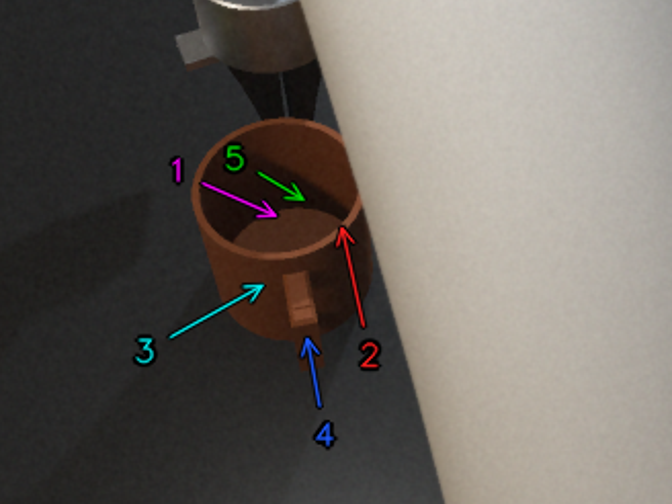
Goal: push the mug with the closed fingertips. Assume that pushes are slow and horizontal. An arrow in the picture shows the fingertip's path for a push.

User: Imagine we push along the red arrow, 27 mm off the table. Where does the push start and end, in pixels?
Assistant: From (363, 326) to (342, 228)

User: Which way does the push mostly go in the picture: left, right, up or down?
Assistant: up

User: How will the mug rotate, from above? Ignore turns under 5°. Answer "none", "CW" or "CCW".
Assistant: CCW
